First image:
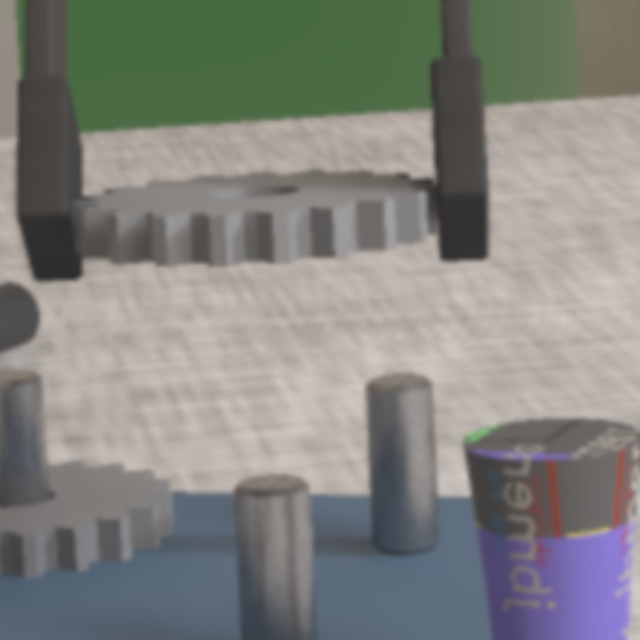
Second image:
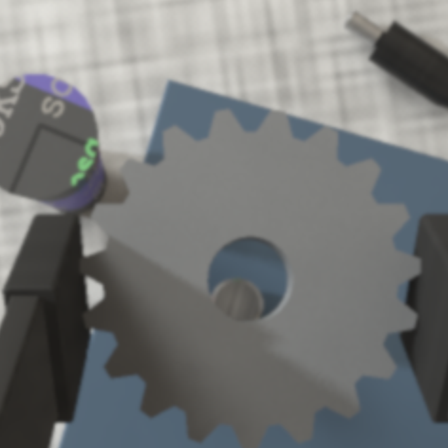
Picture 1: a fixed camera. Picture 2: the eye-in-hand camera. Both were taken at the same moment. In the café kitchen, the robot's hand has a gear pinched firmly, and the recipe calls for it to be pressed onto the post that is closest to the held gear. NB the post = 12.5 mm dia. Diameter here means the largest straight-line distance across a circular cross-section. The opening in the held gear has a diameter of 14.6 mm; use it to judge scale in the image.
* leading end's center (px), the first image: [257, 240]
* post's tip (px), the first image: [271, 481]
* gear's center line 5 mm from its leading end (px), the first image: [255, 209]
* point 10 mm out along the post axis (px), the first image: [267, 421]
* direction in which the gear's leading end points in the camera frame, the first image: [0.05, 1.00, 0.08]
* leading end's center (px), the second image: [247, 280]
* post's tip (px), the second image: [236, 304]
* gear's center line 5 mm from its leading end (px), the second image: [249, 279]
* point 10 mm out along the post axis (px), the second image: [238, 302]
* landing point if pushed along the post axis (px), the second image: [236, 292]
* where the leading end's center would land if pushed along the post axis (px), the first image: [270, 486]

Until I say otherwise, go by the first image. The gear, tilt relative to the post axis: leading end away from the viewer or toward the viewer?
toward

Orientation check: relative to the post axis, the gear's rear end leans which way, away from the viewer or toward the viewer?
away

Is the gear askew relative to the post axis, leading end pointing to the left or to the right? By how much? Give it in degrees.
0°

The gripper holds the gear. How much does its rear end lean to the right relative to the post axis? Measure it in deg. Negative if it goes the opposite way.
0

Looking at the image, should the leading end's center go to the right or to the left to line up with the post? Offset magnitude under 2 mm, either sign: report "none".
none

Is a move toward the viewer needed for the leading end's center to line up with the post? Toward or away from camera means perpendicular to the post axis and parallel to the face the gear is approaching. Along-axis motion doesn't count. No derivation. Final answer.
no

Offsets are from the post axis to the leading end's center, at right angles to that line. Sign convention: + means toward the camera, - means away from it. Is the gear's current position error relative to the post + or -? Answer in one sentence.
The error is +.

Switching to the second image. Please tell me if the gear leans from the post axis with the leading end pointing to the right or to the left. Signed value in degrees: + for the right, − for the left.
0
